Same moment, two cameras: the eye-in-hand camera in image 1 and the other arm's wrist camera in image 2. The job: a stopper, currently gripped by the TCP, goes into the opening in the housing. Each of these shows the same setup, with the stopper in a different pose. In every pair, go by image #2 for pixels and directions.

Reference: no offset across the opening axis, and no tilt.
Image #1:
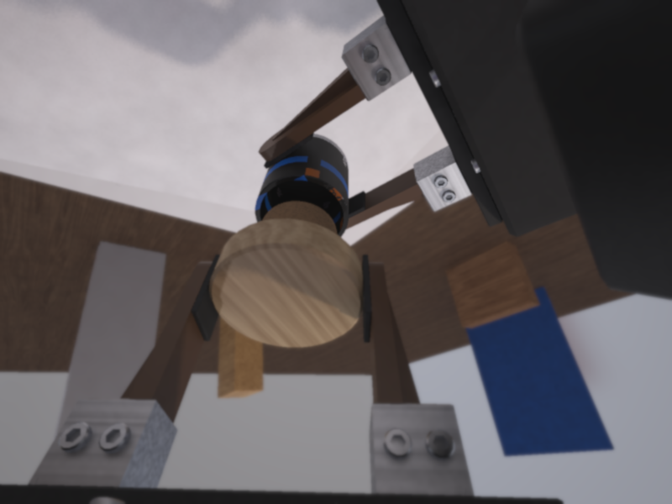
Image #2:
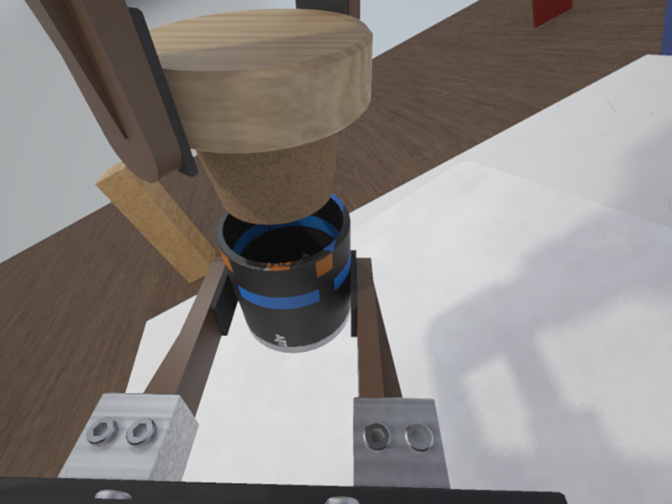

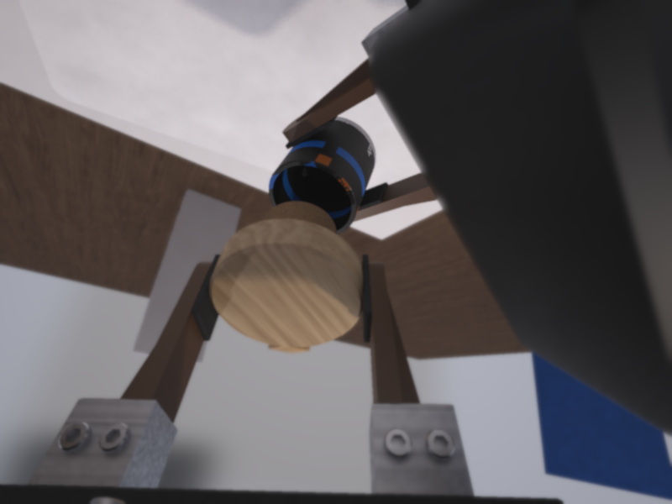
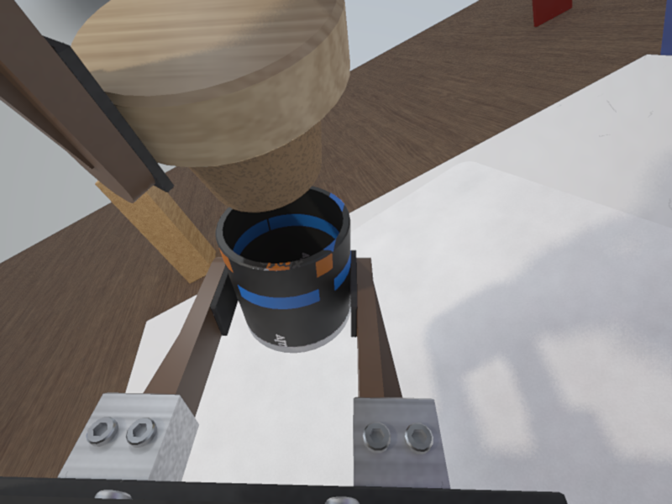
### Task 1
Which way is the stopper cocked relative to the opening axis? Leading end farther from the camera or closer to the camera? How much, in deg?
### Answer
farther, 13°
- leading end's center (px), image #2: (265,167)

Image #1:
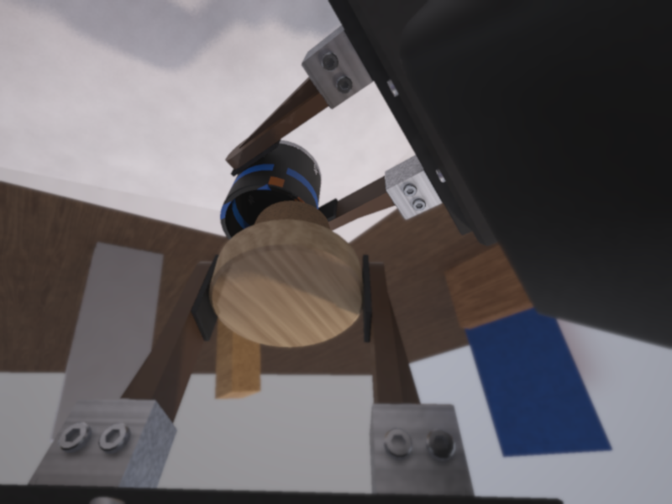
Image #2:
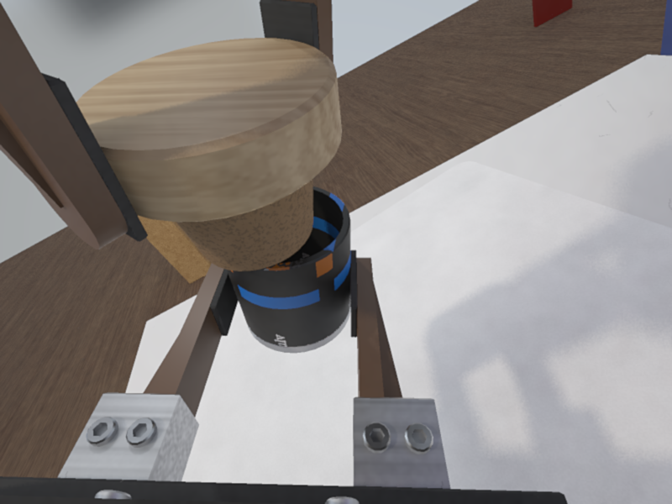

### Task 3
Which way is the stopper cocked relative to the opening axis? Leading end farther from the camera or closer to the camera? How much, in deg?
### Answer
farther, 2°
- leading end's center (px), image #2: (256,227)

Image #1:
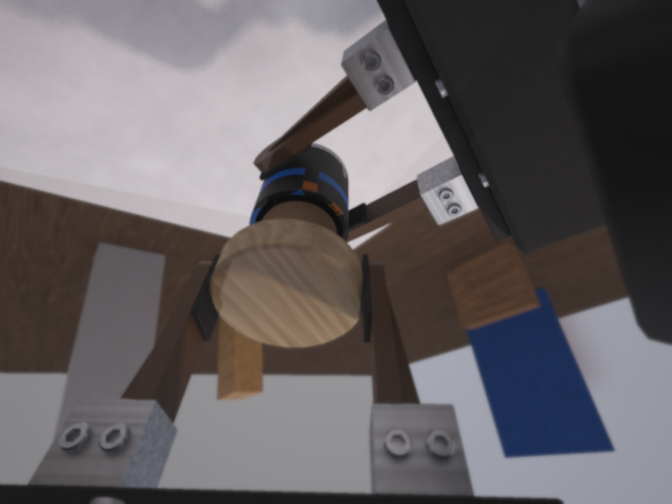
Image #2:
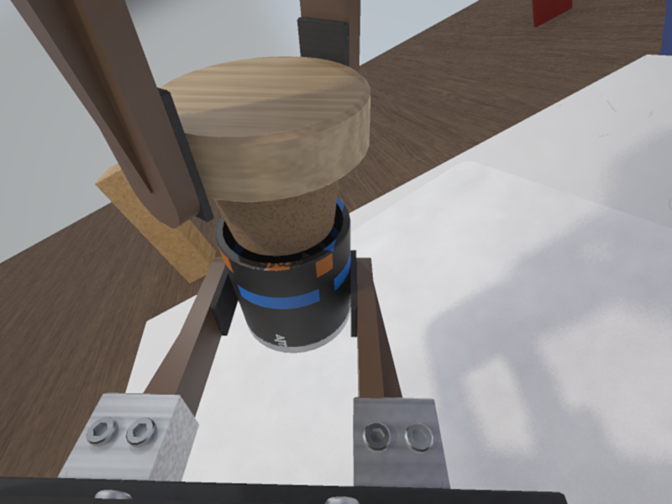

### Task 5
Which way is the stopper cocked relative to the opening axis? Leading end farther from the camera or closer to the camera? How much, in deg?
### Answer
0°
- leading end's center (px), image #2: (283,219)
